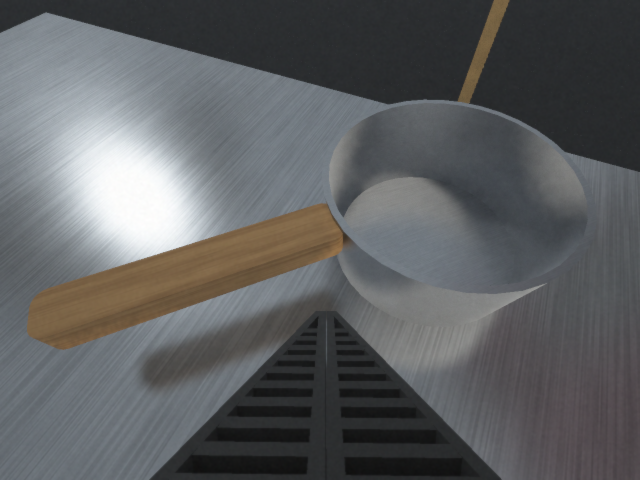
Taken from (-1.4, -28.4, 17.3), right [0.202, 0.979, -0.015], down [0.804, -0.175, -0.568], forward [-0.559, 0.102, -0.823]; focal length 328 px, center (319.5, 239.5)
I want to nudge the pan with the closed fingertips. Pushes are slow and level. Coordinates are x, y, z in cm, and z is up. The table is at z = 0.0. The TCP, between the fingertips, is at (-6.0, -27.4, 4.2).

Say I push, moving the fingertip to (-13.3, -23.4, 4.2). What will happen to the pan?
It slides, and turns clockwise by about 30° (seen from above).
